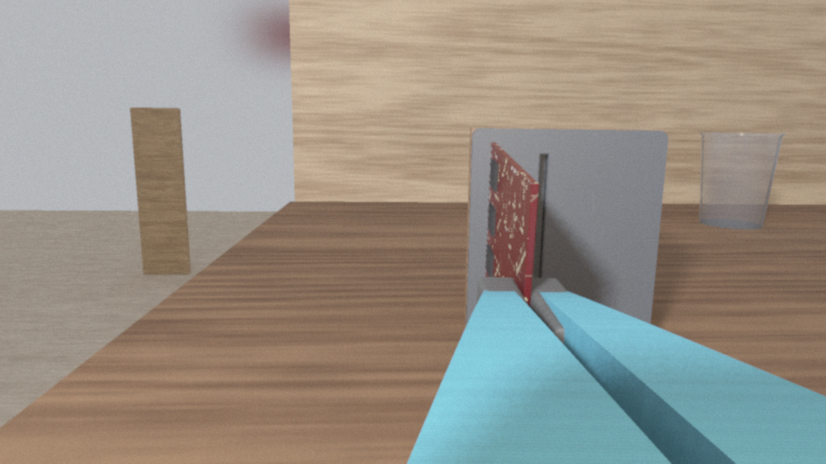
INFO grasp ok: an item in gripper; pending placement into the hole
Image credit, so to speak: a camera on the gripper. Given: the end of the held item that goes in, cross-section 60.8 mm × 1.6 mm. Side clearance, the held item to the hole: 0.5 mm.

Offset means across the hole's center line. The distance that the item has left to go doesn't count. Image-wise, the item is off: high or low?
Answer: High

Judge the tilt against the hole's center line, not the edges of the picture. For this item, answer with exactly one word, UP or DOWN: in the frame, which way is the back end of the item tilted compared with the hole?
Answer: DOWN

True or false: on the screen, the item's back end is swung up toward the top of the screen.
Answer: False

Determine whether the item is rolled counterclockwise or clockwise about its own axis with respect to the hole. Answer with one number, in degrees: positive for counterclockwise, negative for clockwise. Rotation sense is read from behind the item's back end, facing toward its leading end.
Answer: 0

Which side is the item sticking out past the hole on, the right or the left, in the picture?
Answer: left

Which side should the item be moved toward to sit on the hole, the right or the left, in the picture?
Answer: right

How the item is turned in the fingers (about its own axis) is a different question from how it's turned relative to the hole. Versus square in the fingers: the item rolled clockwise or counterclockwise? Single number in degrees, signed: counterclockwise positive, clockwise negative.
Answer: 0

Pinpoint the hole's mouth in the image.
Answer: (539, 240)

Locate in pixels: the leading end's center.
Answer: (488, 231)

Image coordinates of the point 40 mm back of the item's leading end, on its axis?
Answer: (506, 273)

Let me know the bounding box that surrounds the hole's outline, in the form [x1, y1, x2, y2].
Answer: [531, 154, 548, 322]

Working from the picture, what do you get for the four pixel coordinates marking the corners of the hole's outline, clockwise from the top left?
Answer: (540, 154), (548, 154), (538, 322), (531, 321)

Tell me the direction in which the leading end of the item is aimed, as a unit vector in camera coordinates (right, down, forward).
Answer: [0.00, -0.28, 0.96]

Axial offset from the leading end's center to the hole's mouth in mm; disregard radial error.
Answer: Hard to tell from nearly end-on: roughly 7 to 28 mm. A look from the side would help.

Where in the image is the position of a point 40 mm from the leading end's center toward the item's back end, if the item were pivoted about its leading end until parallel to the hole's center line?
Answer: (495, 259)

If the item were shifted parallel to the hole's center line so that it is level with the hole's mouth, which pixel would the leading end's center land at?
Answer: (487, 225)
